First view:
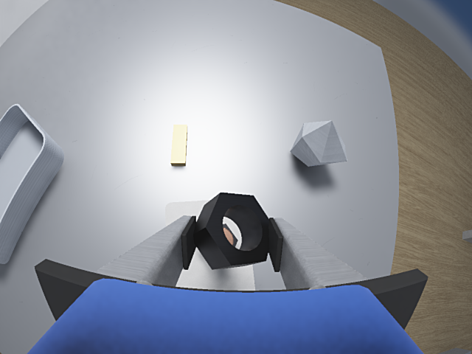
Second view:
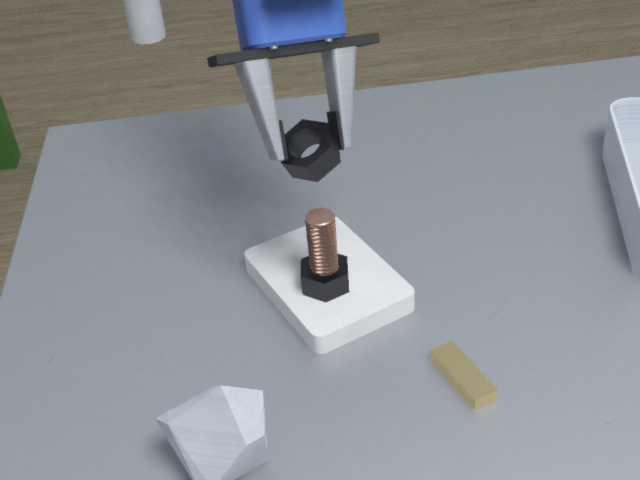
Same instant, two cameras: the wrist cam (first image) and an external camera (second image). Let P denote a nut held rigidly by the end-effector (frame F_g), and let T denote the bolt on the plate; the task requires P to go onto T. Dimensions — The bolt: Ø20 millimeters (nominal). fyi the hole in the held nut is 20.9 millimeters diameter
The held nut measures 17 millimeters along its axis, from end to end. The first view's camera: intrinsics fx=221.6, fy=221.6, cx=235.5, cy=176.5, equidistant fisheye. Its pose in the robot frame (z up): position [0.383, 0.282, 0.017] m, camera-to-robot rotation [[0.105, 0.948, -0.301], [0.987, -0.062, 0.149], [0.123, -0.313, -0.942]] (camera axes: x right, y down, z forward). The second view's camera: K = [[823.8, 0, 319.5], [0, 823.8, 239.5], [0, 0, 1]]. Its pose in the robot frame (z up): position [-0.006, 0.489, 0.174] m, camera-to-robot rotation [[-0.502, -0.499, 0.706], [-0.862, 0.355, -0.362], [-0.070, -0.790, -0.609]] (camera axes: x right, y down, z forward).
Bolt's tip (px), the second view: (319, 215)
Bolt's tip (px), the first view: (219, 240)
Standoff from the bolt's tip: 44 mm
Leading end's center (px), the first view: (224, 236)
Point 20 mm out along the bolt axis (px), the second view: (317, 190)
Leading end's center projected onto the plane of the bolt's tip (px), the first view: (219, 239)
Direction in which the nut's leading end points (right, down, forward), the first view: [-0.54, 0.44, 0.72]
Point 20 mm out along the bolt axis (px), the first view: (221, 239)
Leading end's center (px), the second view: (315, 158)
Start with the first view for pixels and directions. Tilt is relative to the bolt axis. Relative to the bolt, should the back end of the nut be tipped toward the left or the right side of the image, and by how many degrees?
Toward the left side, 26 degrees
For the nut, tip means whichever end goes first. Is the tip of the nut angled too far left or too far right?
Too far left
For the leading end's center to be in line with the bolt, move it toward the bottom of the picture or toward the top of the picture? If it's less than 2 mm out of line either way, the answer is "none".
none
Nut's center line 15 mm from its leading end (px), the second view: (305, 144)
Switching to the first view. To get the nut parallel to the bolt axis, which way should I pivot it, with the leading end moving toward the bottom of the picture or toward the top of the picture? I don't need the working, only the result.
Up
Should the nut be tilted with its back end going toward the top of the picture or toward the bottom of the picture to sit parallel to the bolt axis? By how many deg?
Down, 11°
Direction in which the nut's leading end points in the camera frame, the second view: [0.38, 0.46, 0.80]
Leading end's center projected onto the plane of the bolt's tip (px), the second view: (320, 216)
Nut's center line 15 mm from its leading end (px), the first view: (241, 228)
